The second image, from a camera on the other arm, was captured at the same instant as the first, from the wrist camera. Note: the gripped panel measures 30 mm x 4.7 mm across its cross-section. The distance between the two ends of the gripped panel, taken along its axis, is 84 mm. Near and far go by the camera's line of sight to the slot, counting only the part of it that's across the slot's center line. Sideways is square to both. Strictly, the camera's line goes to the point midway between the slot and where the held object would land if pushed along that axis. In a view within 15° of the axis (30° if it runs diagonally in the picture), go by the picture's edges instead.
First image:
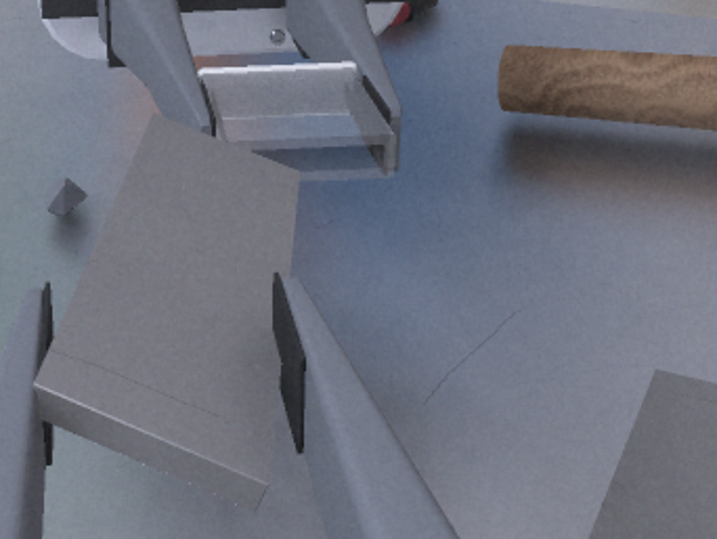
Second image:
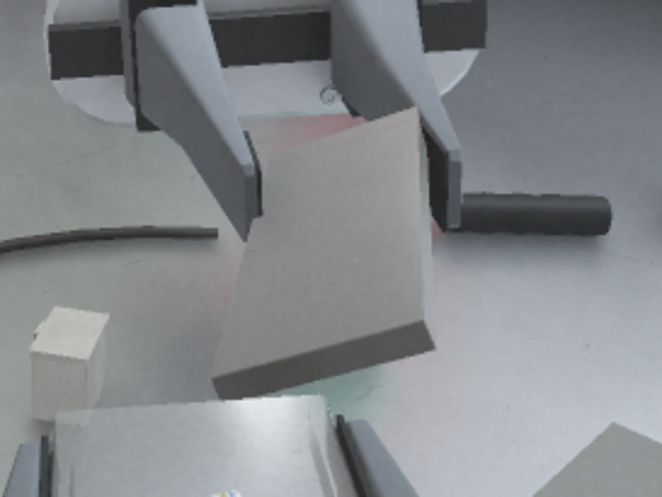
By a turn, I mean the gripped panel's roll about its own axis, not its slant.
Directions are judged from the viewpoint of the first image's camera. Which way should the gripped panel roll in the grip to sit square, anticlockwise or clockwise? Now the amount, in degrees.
21° anticlockwise

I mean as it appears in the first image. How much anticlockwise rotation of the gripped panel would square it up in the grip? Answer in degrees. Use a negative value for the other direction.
21

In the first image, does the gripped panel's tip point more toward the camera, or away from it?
away

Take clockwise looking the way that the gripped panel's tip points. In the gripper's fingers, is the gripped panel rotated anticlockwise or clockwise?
clockwise

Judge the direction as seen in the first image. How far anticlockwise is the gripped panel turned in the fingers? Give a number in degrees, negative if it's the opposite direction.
-21
